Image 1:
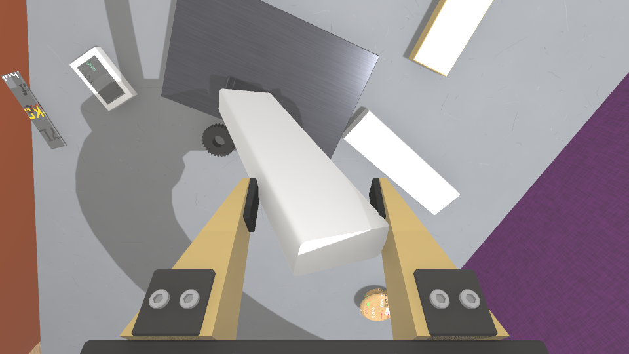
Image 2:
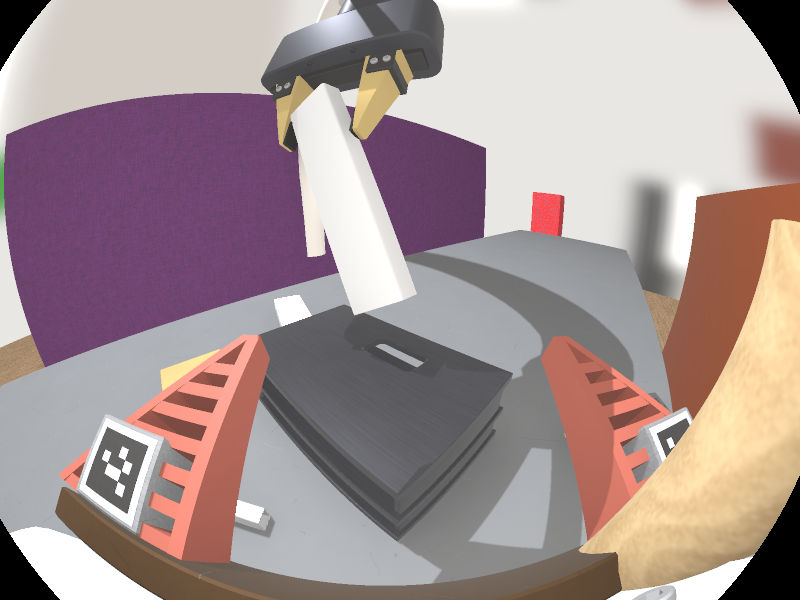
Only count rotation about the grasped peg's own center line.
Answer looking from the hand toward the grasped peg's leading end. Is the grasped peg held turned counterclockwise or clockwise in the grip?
Clockwise
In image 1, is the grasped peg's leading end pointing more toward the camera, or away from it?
Away
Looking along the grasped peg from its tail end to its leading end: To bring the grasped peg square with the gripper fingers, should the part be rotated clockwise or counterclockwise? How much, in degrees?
14 deg counterclockwise
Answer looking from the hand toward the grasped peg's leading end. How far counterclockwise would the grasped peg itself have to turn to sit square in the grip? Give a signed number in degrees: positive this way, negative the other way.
14
